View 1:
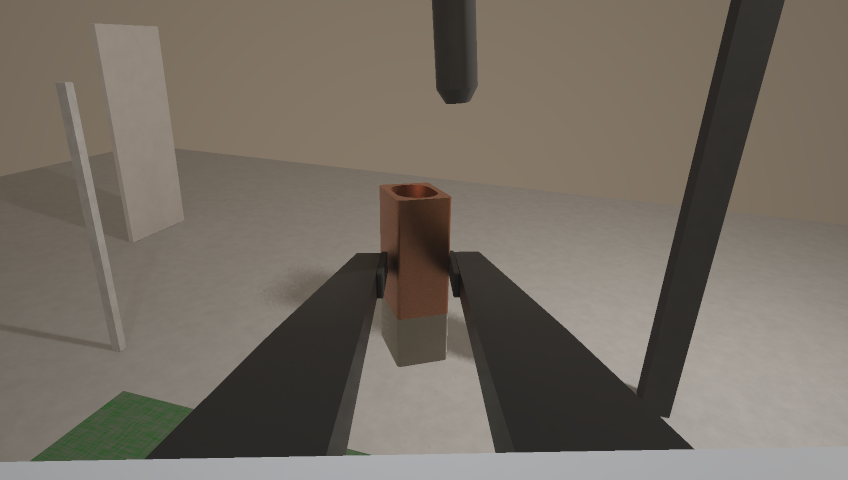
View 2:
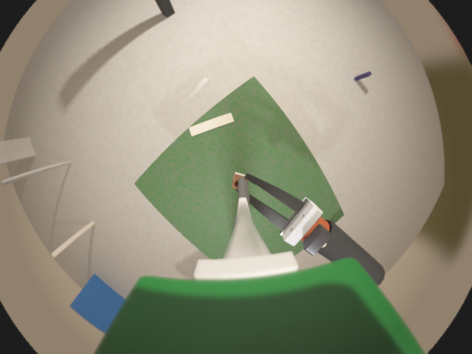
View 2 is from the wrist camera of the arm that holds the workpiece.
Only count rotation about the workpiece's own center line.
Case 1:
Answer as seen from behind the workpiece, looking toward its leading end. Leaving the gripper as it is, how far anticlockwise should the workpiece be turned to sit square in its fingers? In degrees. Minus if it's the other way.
-31
